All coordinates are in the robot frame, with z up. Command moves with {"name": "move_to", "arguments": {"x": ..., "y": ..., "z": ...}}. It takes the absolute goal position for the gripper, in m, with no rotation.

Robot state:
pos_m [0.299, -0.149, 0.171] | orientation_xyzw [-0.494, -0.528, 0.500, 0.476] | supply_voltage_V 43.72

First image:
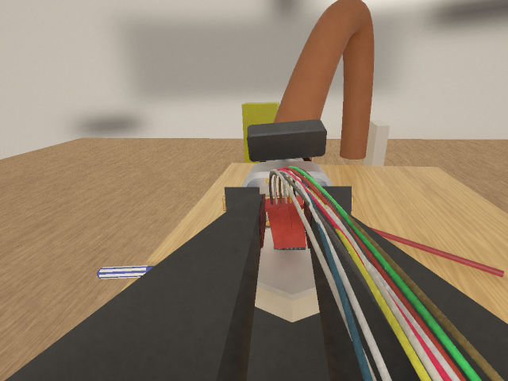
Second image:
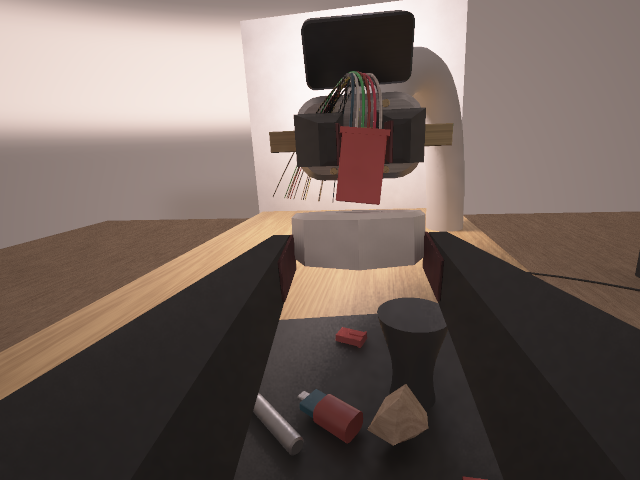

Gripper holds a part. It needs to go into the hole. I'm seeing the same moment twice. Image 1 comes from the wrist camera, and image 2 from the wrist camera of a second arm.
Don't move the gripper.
{"name": "move_to", "arguments": {"x": 0.299, "y": -0.149, "z": 0.171}}
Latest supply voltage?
43.72 V
